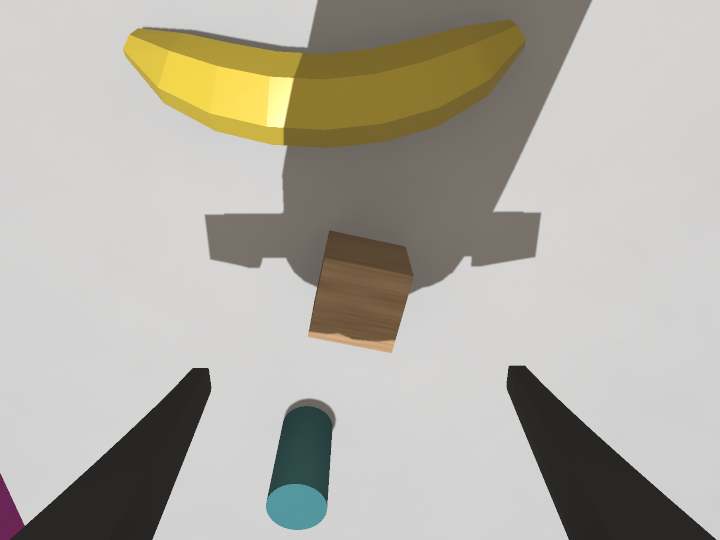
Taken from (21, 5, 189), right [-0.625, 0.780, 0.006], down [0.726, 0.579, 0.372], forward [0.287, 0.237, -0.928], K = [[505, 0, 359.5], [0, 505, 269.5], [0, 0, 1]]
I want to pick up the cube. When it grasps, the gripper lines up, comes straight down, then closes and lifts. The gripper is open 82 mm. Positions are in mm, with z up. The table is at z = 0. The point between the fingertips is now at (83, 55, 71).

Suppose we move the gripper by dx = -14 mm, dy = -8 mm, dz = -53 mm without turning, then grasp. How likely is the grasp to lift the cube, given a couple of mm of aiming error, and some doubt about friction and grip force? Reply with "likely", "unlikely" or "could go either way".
could go either way

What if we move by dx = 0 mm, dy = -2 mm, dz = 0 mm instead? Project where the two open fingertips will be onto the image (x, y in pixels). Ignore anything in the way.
(203, 373) and (501, 371)

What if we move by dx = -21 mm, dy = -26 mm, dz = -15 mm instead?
(185, 247) and (479, 245)
